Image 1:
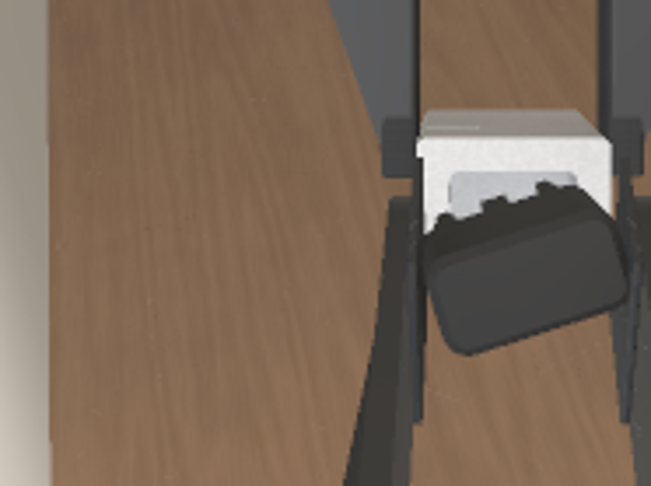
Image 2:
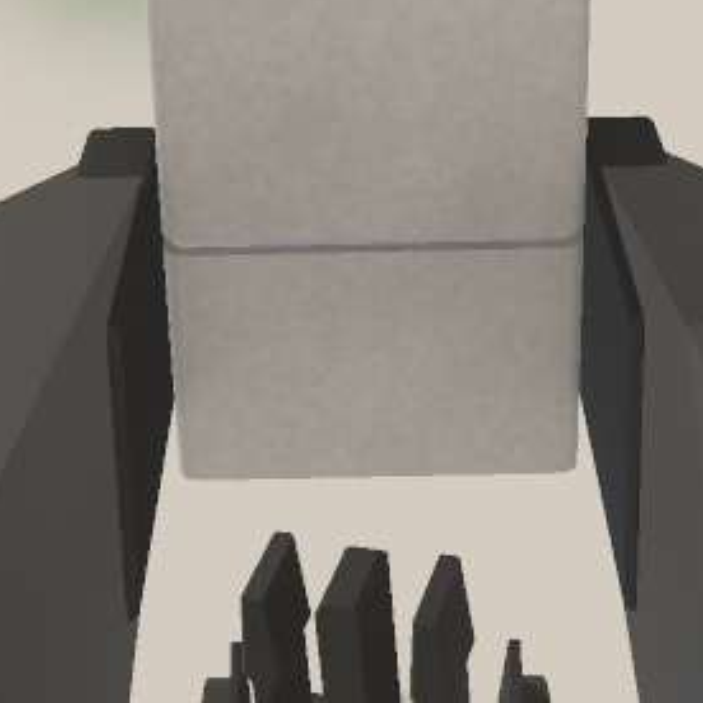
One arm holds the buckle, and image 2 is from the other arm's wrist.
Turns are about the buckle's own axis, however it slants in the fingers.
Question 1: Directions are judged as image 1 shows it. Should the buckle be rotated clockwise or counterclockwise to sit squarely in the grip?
clockwise
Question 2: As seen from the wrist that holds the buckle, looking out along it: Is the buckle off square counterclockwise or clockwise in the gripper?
counterclockwise
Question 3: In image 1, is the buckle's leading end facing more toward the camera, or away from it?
away
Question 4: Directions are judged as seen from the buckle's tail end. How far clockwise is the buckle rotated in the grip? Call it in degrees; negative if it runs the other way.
-17
